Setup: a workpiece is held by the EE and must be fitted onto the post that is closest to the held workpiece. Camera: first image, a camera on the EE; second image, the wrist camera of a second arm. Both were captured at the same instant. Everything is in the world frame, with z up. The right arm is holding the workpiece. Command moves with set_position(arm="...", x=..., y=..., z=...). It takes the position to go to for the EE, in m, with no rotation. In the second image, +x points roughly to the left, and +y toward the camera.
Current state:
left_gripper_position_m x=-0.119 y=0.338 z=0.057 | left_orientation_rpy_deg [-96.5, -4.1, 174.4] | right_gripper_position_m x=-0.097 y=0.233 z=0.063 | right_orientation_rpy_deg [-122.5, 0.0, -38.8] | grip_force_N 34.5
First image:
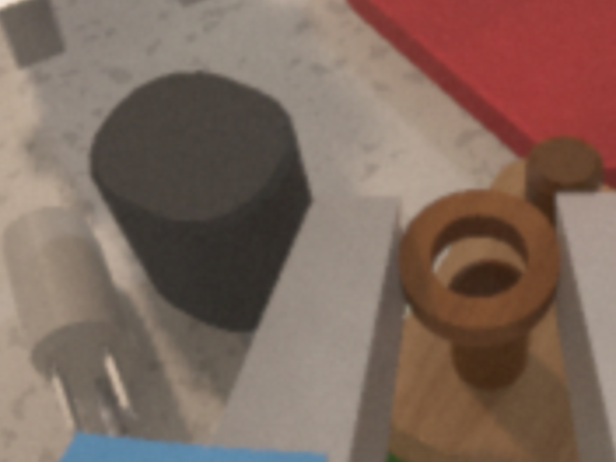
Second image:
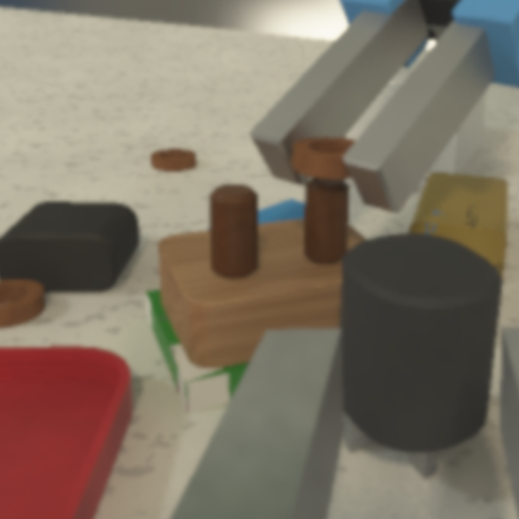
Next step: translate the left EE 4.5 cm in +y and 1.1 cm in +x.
set_position(arm="left", x=-0.108, y=0.383, z=0.057)
